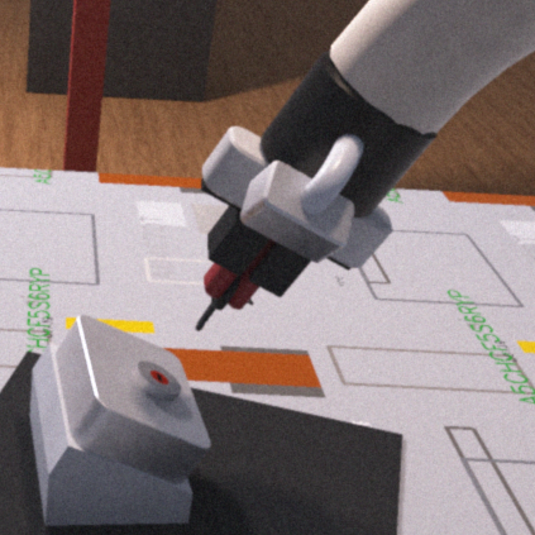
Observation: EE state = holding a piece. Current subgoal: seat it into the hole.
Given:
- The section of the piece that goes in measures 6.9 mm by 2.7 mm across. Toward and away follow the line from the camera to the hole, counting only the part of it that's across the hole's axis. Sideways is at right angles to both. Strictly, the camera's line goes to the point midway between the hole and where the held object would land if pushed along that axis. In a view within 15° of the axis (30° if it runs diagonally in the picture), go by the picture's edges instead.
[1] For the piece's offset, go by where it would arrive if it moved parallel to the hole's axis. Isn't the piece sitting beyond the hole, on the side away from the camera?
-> Yes
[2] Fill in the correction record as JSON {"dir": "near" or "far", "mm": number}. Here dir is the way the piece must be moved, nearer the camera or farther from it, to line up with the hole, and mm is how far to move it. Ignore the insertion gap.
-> {"dir": "near", "mm": 6.0}
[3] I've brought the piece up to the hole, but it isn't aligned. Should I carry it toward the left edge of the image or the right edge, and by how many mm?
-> The left edge, 2.2 mm
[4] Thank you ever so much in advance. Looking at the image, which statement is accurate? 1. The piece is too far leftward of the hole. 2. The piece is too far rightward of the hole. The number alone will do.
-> 2
